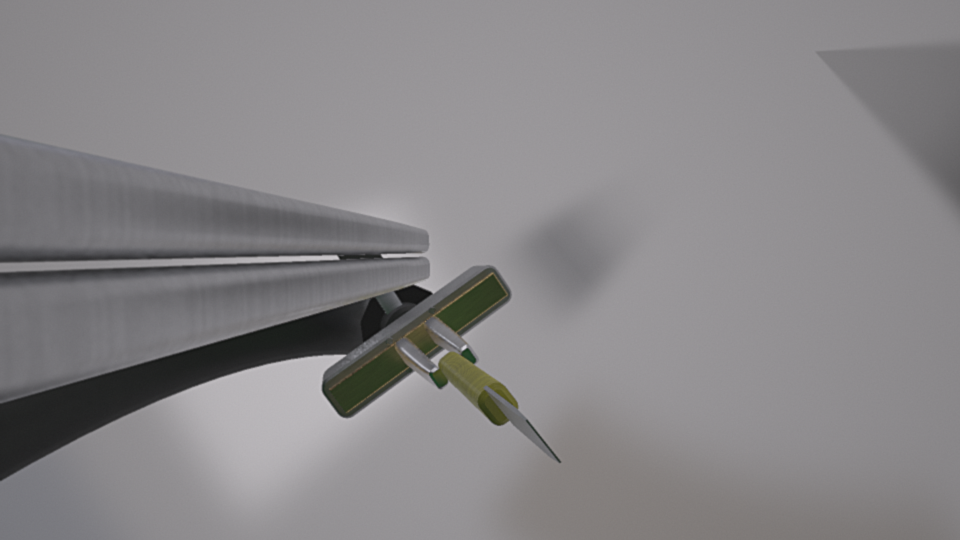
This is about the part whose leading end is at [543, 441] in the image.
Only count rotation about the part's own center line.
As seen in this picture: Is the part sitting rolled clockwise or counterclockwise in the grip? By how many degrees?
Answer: Counterclockwise, 4°

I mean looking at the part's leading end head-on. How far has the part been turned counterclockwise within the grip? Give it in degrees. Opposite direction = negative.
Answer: 4
